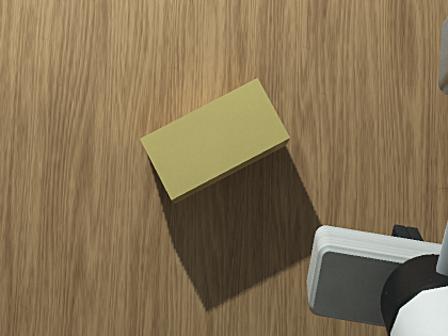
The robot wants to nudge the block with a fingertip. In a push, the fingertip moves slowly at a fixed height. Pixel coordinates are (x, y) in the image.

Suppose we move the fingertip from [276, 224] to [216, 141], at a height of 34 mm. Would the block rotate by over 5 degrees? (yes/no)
no
